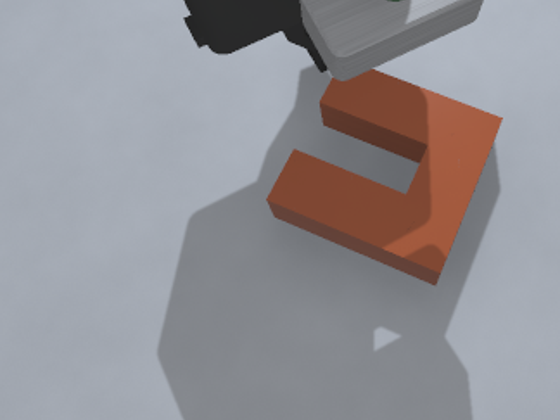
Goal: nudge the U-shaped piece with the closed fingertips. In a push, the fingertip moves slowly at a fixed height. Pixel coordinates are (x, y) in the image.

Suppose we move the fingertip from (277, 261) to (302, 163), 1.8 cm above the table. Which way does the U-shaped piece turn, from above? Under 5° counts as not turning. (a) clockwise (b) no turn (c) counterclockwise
a
